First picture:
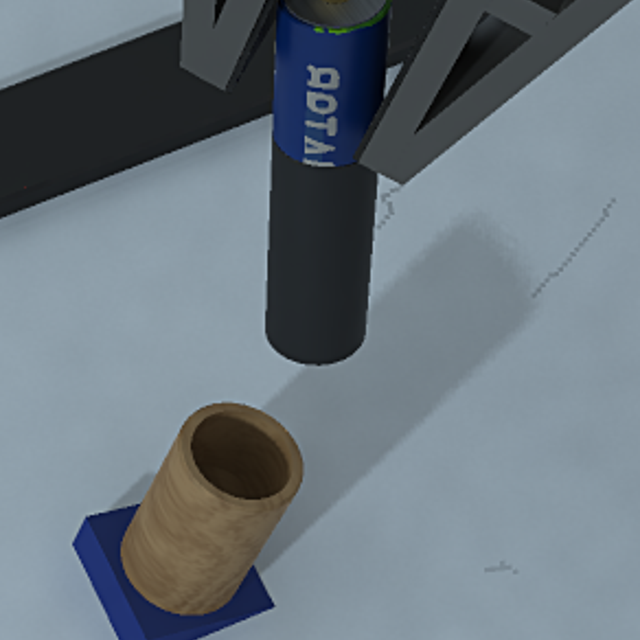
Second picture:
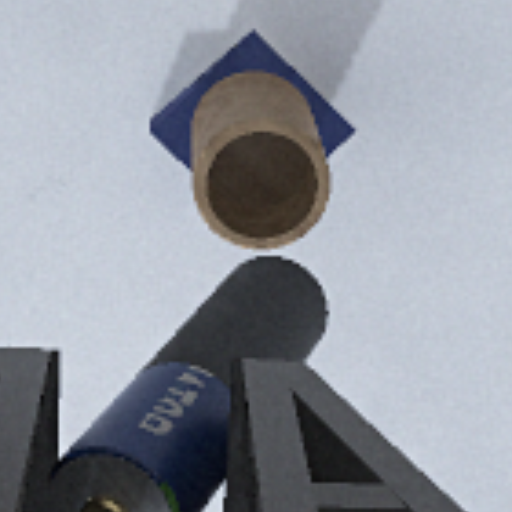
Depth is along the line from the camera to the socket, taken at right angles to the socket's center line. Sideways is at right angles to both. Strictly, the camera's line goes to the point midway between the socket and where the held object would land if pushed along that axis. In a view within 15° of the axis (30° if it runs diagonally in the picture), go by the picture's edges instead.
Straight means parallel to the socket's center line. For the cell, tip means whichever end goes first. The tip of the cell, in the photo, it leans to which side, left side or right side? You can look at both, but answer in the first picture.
right
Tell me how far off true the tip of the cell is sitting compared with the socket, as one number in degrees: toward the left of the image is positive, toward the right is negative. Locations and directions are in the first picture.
-18°
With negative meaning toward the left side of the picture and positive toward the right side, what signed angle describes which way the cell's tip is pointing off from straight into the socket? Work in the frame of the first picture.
+18°
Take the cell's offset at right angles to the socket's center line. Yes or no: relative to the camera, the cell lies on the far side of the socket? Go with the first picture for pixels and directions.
No
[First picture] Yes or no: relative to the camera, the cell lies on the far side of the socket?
No
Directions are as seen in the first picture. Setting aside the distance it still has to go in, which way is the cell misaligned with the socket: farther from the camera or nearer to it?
Nearer
